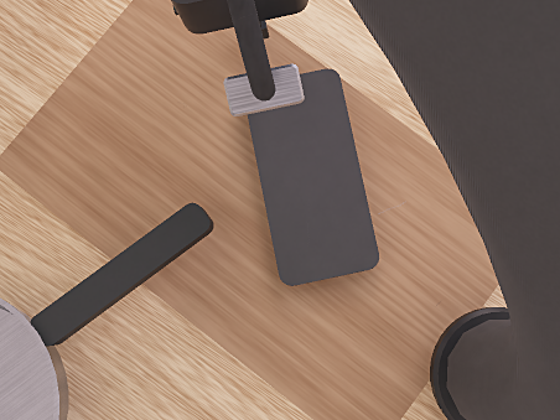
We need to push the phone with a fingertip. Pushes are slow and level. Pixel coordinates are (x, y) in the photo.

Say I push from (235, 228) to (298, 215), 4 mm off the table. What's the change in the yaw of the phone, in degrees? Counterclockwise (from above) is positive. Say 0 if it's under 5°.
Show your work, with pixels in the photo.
In the photo, it goes mostly right.
The center of mass is at (310, 175).
The push's line passes below the center of mass.
Pushing right, below the center of mass, turns it counterclockwise.
Answer: 17
